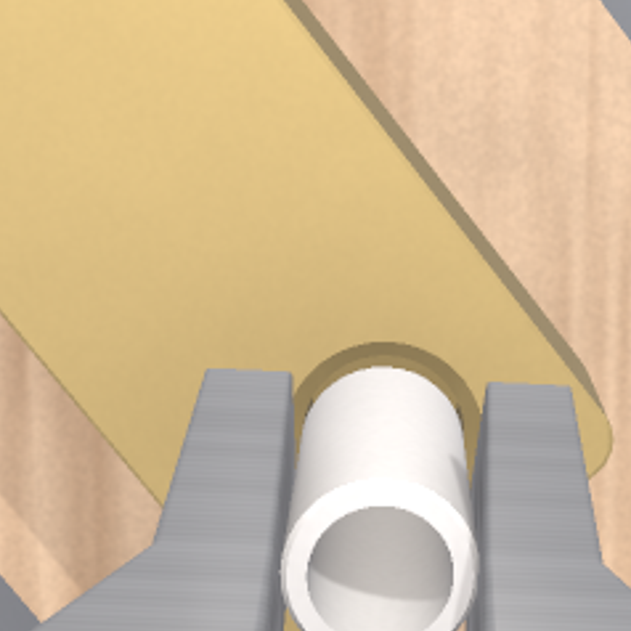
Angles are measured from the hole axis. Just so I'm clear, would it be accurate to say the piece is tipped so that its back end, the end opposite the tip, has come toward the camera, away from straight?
No
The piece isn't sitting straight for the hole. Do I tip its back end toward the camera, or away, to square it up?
Toward
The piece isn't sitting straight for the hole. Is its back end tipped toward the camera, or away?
Away
